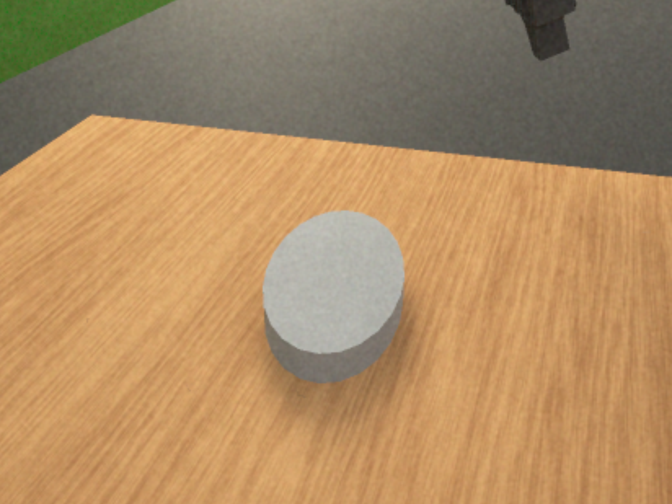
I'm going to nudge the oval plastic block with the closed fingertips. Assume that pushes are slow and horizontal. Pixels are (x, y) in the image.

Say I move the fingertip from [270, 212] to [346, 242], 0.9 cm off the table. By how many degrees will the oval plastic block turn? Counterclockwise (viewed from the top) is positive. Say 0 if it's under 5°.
-20
